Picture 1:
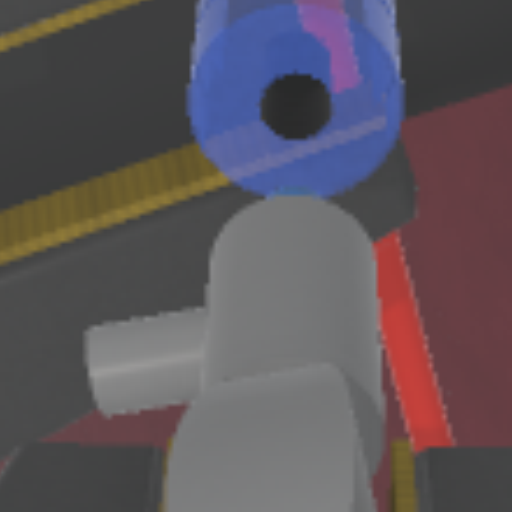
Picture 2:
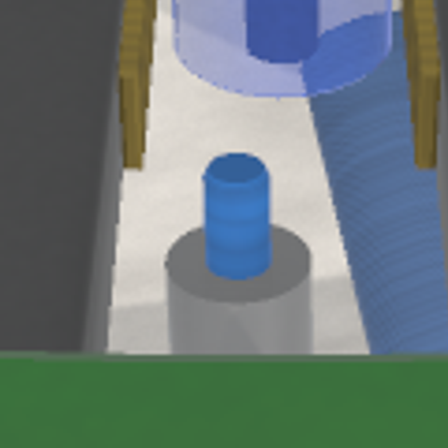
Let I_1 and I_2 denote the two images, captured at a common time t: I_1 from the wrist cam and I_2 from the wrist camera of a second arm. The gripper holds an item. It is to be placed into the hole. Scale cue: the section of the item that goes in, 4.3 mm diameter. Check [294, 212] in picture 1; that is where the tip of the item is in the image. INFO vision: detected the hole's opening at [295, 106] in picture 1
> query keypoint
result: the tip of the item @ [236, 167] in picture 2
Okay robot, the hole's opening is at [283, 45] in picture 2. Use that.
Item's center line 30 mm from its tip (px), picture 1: [289, 486]
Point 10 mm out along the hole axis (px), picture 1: [295, 174]
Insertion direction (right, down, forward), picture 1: [0.01, -0.39, 0.92]
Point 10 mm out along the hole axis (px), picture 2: [286, 180]
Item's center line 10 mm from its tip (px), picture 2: [239, 293]
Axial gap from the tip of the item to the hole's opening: 8 mm
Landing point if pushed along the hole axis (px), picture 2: [232, 55]
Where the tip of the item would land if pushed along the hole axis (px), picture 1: [294, 155]

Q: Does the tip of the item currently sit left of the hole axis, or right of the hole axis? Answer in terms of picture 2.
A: Left

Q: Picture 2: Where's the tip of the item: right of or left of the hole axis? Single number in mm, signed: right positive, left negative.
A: -3

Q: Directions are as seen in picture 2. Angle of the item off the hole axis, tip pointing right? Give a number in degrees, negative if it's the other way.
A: 0

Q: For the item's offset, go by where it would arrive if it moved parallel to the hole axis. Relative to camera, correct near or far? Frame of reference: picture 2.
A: Far

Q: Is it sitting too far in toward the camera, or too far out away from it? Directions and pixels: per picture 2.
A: Too far in toward the camera

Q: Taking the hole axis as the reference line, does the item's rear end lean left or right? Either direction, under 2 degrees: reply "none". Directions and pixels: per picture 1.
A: none
